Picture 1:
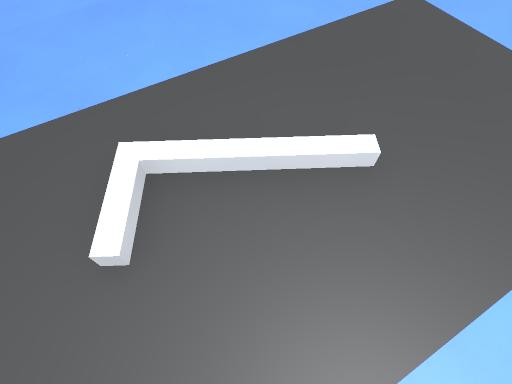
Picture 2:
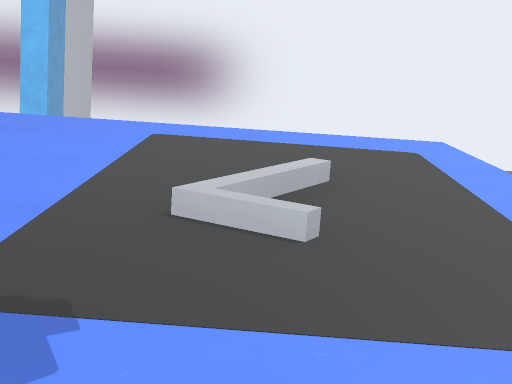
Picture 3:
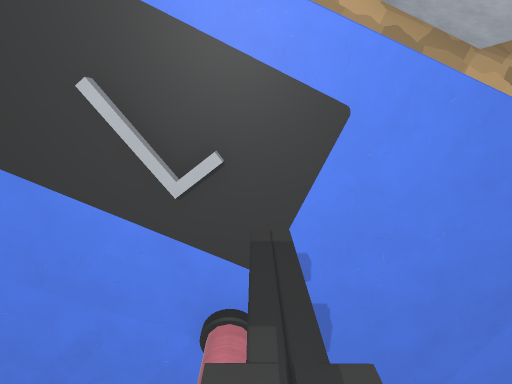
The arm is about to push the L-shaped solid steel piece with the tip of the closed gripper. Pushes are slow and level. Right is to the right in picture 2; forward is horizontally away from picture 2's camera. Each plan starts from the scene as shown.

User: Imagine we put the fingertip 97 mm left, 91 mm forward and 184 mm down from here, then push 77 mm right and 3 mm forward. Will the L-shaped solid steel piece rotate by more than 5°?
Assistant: Yes.

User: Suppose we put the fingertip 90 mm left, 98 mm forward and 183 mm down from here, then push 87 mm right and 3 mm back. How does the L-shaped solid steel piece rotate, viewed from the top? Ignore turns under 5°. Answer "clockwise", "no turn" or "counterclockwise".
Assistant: counterclockwise

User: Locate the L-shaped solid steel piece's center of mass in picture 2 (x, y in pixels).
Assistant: [261, 190]

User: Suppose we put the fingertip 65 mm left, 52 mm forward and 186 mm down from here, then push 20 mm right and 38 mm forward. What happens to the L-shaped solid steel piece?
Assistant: It slides along with almost no turn.

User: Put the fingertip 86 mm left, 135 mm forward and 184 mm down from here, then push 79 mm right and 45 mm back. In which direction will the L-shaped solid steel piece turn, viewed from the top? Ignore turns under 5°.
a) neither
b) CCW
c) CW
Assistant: b

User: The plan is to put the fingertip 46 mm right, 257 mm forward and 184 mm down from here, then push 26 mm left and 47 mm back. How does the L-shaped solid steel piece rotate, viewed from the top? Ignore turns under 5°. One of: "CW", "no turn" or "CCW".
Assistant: no turn

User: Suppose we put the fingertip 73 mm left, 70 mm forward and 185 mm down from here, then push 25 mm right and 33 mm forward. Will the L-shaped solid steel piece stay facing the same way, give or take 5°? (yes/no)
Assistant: yes

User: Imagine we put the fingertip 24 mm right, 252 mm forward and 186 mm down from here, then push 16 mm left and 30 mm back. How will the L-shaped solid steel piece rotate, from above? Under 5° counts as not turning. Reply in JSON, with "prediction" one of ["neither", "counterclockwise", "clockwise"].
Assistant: {"prediction": "neither"}

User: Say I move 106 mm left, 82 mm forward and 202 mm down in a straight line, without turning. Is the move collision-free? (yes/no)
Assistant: no

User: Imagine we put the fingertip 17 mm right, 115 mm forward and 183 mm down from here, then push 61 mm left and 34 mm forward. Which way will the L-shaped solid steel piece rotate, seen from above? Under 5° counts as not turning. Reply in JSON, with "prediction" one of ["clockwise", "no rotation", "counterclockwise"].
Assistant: {"prediction": "no rotation"}

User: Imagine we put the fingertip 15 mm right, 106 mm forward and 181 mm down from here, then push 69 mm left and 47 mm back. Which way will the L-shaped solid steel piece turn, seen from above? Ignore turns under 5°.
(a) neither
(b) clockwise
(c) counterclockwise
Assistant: b

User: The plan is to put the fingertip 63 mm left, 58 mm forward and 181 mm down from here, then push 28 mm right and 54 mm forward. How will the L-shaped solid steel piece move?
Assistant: It slides along with almost no turn.
